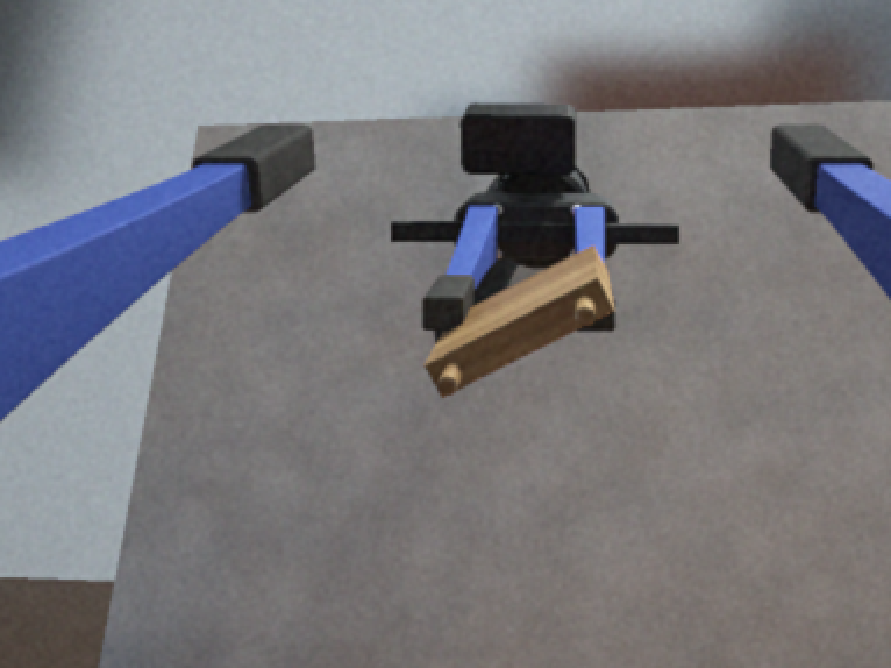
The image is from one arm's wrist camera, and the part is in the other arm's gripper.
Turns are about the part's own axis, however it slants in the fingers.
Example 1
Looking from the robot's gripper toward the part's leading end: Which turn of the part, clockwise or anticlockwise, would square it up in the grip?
anticlockwise
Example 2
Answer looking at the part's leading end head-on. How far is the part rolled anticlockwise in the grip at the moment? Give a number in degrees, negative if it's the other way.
28
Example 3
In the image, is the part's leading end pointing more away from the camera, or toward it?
toward
